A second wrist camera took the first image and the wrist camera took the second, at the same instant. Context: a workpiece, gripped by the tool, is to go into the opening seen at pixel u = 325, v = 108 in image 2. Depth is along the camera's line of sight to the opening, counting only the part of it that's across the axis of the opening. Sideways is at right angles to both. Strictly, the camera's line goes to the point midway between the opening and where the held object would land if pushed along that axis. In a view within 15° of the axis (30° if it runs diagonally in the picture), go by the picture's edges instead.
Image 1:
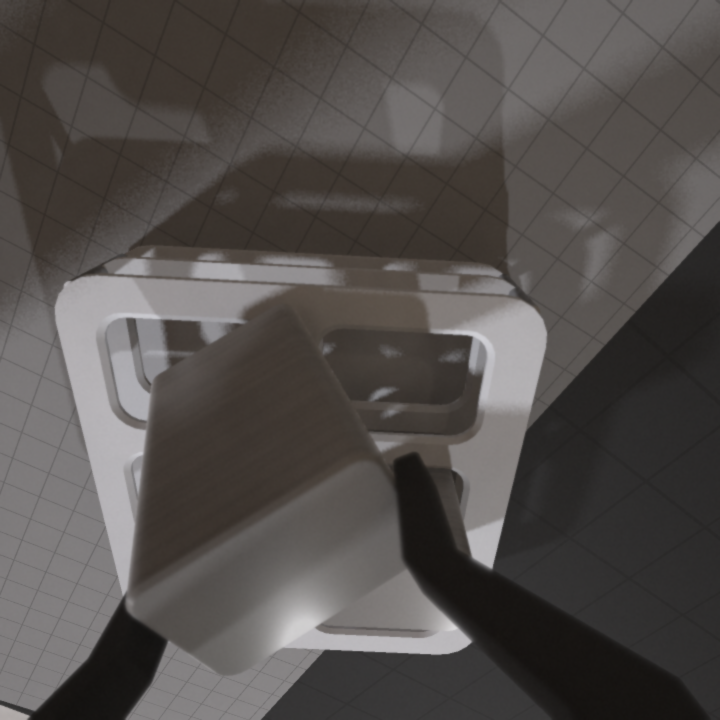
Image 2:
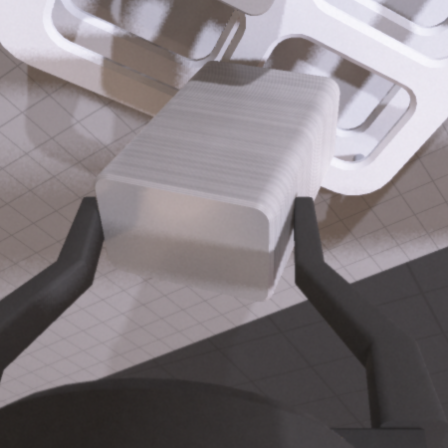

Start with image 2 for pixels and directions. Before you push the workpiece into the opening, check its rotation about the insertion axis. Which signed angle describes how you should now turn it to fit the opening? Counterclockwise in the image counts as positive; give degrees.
-29°
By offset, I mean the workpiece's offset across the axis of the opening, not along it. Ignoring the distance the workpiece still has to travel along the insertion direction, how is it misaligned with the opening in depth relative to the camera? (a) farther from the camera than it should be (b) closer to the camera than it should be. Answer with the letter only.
b
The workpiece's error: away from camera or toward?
Toward the camera.
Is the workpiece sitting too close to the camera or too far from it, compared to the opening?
Too close
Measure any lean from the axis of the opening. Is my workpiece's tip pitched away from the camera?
Yes.
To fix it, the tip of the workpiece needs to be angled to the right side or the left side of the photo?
It needs to be angled to the left side.
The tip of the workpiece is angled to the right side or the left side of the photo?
It is angled to the right side.
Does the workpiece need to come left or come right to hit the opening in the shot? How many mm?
Right, 19.2 mm
